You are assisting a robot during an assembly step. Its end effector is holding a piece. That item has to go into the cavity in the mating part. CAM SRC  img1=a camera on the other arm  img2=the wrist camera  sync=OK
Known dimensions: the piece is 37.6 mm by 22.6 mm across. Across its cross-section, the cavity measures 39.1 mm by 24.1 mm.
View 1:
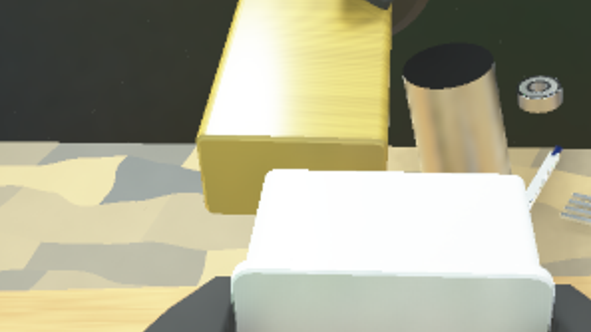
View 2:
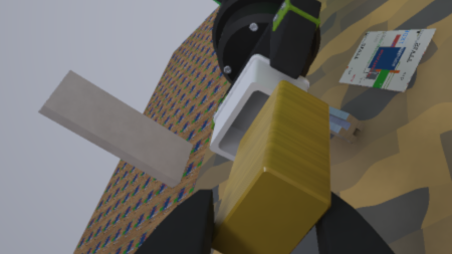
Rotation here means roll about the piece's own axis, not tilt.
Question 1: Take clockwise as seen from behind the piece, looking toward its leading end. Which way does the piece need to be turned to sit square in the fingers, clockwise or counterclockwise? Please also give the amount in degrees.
Counterclockwise, 28.8°

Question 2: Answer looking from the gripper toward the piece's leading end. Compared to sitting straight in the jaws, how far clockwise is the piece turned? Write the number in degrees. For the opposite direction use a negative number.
28.8
